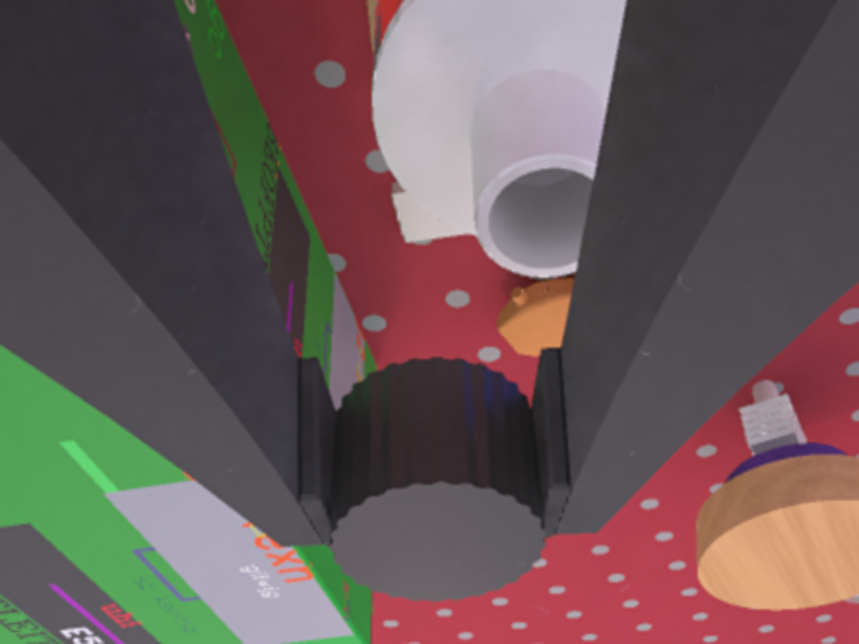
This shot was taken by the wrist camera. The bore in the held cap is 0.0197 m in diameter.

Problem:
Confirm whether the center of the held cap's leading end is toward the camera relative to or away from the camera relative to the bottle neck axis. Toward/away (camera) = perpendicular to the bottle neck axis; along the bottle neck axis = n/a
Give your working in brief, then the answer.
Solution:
Leading end at (434, 425), bottle neck at (549, 220)
Gap along the axis ≈ 25.2 mm
Pushed straight on, it lands at (432, 283)
Its miss has a component of 54.3 px away from the camera
Scale that way ≈ 6.15 px/mm
Offset = 54.3 / 6.15 = 8.8 mm
Final answer: Away
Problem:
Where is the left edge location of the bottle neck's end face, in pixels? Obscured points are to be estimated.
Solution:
(475, 226)
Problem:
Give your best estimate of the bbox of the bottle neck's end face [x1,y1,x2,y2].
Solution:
[475, 155, 624, 278]
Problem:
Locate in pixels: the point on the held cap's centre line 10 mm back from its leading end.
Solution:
(436, 493)
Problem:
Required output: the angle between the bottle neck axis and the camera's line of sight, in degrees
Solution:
38
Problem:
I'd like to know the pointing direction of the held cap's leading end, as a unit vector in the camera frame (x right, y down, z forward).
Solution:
[-0.04, -0.82, 0.58]
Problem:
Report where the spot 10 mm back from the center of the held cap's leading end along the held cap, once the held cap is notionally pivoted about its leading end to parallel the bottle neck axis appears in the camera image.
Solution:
(435, 492)
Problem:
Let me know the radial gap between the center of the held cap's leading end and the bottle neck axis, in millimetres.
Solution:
17.9
